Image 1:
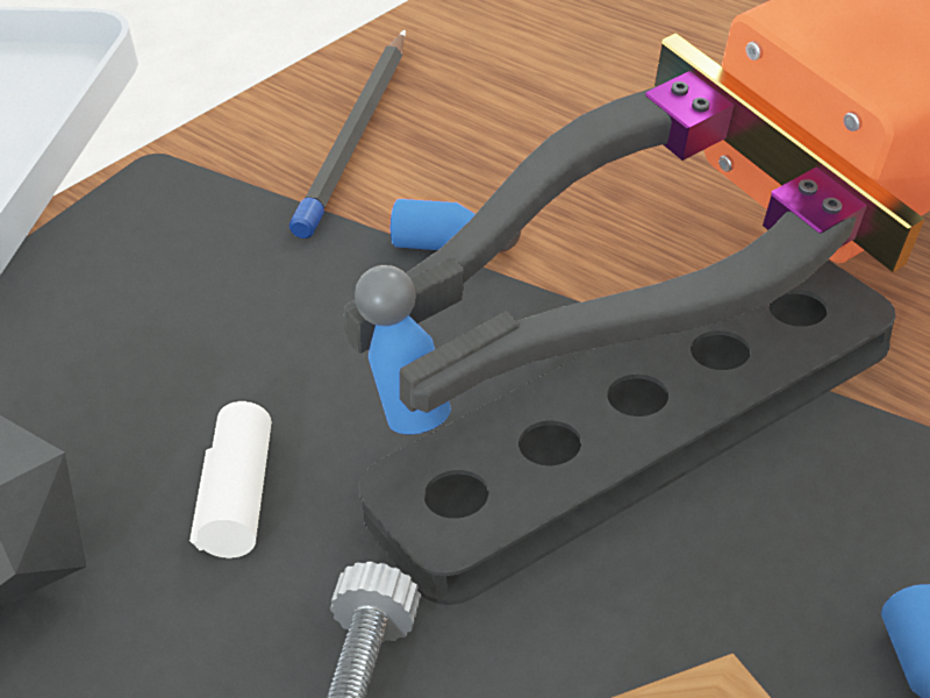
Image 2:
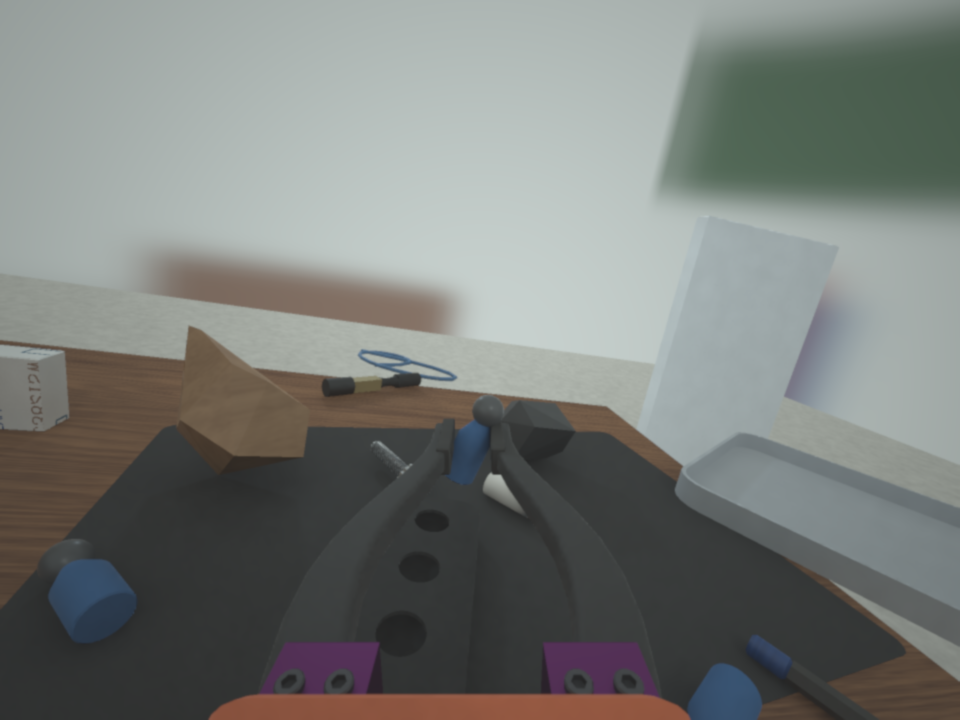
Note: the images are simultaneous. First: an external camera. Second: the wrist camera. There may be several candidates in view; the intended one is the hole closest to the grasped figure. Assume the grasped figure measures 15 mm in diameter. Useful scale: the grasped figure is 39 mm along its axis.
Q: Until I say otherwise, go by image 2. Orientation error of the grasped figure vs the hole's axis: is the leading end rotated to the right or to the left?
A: Left
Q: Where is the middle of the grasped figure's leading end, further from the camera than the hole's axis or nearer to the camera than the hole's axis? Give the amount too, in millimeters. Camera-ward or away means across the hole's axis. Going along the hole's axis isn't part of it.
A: Further, 3.1 mm
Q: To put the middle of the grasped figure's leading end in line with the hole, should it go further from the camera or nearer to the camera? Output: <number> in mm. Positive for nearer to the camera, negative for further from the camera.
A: 3.1
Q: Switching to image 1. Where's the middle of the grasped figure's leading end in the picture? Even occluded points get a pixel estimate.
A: x=419, y=416
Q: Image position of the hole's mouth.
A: x=456, y=493
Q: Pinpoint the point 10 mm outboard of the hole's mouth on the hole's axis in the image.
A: x=453, y=465
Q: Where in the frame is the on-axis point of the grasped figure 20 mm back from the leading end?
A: x=399, y=344
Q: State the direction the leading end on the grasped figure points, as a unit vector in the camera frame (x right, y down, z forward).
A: [0.22, 0.84, 0.49]
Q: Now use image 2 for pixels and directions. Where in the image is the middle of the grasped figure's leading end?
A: x=457, y=474
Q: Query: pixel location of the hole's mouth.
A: x=432, y=520
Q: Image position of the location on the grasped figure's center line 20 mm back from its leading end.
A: x=475, y=436
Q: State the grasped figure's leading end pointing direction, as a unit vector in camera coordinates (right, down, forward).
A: [-0.41, 0.89, 0.21]
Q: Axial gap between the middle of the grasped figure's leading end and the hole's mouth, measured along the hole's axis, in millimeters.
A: 22.5 mm
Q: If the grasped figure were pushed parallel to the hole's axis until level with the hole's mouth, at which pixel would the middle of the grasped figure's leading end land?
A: x=449, y=518
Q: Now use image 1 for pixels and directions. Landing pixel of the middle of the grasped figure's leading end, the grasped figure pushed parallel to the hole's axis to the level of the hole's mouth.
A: x=428, y=482
